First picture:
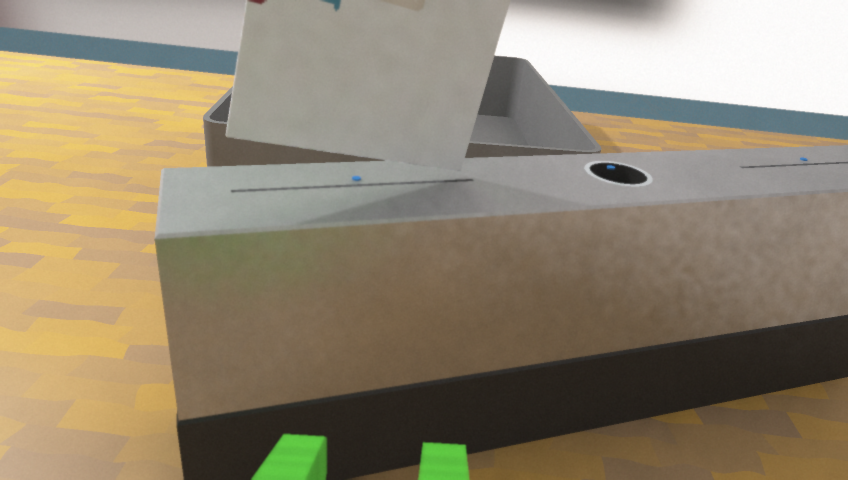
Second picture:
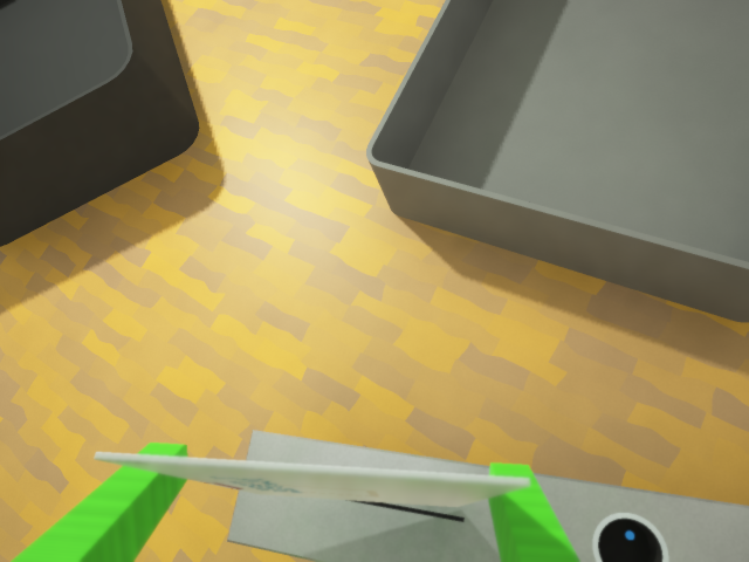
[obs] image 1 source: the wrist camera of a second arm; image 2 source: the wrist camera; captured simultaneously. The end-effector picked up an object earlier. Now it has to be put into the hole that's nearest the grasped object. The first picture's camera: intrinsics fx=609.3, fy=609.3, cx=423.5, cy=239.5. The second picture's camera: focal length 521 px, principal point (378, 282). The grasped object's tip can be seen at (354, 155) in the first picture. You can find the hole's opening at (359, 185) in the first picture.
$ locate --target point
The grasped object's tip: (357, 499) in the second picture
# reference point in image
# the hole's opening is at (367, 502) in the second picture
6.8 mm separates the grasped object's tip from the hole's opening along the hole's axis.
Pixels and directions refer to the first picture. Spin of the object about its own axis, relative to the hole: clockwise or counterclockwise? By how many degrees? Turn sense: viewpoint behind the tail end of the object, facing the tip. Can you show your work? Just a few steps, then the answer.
Across its tip, its midline runs from (233, 137) to (454, 170)
Matched to the hole, that would run from (231, 134) to (459, 173)
So it's rolled about 6° counterclockwise
So: counterclockwise, 6°

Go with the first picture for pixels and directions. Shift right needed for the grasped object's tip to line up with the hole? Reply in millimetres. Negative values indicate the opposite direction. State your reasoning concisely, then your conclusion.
Tip at (354, 155), hole at (359, 185)
Gap along the axis ≈ 6.8 mm
Pushed straight in, it lands at (353, 184)
Its miss has a component of 6.5 px left
Scale that way ≈ 4.56 px/mm
Offset = 6.5 / 4.56 = 1.4 mm
So: 1.4

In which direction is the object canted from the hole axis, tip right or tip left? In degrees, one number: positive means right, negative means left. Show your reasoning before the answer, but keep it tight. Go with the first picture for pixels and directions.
Tip at (354, 155)
20 mm back along its center line: (375, 62)
If it were straight, that would be at (358, 61)
The difference has a component of 17.8 px right
At about 4.97 px/mm, that's 17.8 / 4.97 = 3.6 mm
Its tail end leans asin(3.6 / 20) = 10° that way, so its tip points left
So: -10

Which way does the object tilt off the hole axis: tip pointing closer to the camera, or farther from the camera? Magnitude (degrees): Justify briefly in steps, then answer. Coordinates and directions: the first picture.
If it were straight, the object would be seen about 69° from end-on
It's seen about 77° from end-on
Its tail end leans 77 - 69 = 8° farther from the camera, so its tip points closer to the camera
So: closer, 8°

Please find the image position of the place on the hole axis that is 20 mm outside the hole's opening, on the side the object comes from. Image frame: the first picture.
(363, 95)

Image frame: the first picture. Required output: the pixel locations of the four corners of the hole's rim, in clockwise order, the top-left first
(236, 189), (467, 179), (469, 181), (236, 192)

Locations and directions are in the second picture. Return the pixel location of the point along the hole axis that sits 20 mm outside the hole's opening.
(346, 502)

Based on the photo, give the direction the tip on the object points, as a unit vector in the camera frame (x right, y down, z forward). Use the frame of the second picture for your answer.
[0.03, 0.42, 0.91]

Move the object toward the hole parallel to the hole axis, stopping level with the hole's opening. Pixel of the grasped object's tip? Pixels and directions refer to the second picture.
(363, 499)

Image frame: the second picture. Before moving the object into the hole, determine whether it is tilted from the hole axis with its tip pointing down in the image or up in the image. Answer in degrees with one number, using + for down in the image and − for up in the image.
2

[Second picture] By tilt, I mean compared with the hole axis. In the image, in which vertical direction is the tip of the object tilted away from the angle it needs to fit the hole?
Down
